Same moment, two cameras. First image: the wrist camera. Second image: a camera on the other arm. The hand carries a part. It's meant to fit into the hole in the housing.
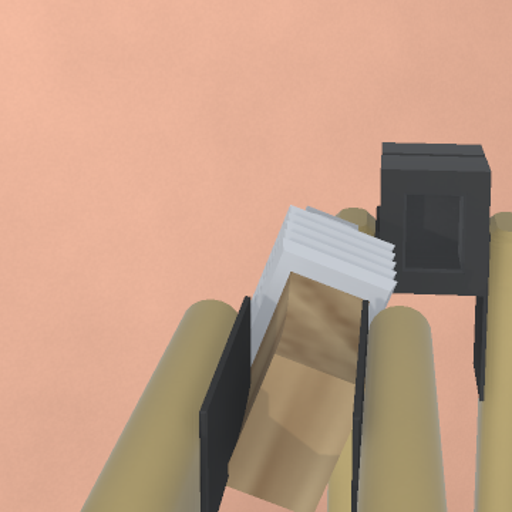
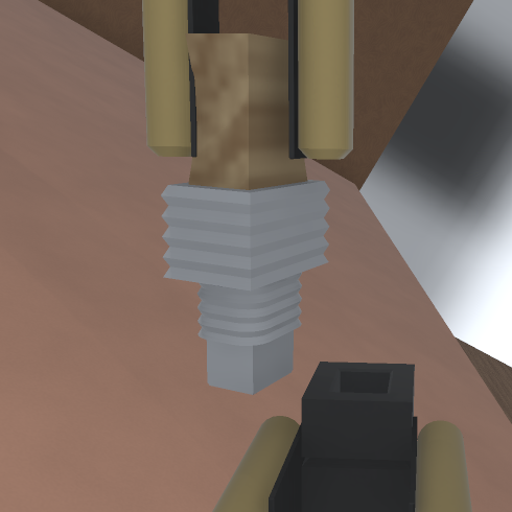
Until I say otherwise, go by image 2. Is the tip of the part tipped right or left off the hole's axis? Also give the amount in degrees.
left, 1 degree
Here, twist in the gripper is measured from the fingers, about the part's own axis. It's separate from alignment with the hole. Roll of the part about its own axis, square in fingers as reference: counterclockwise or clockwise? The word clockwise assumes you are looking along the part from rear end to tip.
clockwise
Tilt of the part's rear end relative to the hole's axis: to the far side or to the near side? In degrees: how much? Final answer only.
near side, 3 degrees
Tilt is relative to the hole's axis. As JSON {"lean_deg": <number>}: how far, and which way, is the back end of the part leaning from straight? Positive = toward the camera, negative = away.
{"lean_deg": 3}
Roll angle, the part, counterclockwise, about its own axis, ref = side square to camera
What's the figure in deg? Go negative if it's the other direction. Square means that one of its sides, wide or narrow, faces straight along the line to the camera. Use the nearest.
-34
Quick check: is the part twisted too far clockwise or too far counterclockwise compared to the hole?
clockwise
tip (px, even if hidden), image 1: (319, 246)
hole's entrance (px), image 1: (434, 233)
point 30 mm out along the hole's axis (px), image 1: (441, 293)
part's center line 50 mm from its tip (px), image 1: (300, 384)
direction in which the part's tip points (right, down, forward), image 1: [0.04, -0.22, 0.97]
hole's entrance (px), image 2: (362, 380)
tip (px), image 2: (251, 378)
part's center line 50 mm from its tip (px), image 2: (250, 114)
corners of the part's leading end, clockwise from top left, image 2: (209, 385), (250, 364), (291, 372), (253, 395)
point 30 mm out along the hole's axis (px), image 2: (363, 227)
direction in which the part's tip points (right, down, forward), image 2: [-0.04, 0.98, 0.21]
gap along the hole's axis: 1 mm
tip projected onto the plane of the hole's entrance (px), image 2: (251, 382)
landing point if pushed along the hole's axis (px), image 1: (319, 245)
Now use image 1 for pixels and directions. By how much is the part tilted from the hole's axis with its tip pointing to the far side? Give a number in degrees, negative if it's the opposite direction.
-3
